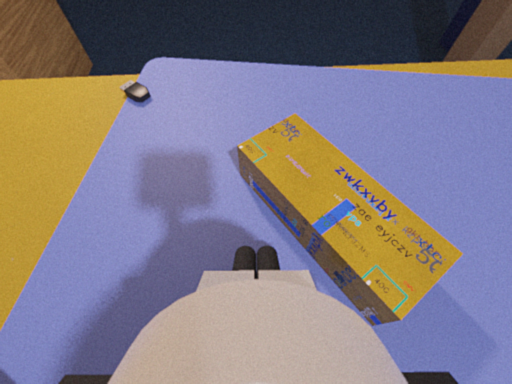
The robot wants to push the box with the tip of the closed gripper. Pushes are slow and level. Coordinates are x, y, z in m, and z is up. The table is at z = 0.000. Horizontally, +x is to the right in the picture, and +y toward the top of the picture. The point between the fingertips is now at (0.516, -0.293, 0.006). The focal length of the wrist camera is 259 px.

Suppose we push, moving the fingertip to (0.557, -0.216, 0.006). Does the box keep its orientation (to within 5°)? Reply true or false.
false

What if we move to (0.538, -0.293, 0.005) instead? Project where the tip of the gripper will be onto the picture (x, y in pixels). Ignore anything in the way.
(291, 260)
